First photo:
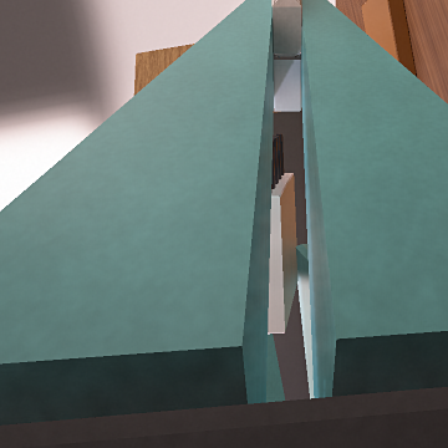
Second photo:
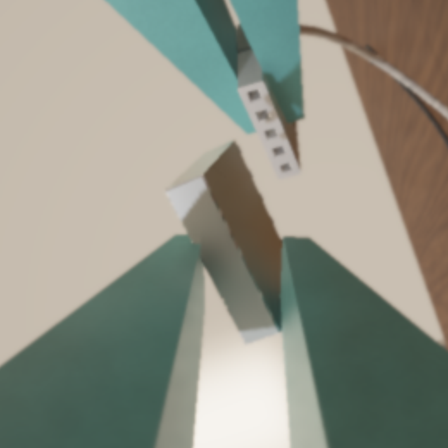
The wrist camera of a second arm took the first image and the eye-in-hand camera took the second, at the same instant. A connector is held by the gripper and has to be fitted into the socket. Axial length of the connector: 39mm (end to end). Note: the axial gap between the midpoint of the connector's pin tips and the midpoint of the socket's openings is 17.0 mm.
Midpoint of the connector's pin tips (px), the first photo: (273, 138)
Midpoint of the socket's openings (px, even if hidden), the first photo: (287, 79)
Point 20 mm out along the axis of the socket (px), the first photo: (288, 149)
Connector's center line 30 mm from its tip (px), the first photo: (278, 266)
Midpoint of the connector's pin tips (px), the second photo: (259, 197)
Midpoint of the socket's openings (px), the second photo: (271, 134)
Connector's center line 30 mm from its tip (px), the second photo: (234, 246)
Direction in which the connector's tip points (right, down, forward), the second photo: [0.03, -0.42, 0.91]
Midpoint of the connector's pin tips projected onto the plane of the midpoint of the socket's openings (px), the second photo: (257, 141)
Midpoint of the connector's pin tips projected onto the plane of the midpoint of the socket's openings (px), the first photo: (271, 77)

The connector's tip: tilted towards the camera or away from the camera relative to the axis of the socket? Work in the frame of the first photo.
Away

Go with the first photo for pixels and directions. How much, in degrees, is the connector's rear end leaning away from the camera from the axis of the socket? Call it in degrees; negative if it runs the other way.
-31

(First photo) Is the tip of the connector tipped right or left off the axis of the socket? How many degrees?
Left, 1 degree

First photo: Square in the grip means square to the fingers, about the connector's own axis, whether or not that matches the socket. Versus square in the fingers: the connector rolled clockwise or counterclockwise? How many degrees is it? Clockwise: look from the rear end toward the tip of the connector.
Counterclockwise, 26 degrees

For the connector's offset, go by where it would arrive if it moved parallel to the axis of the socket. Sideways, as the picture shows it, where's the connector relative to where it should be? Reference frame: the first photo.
Too far left

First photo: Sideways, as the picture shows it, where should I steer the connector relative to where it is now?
Further right

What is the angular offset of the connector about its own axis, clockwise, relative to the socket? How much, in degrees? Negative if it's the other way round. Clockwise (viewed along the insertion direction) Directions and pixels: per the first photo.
-7

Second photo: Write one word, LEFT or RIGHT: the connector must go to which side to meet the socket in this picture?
RIGHT
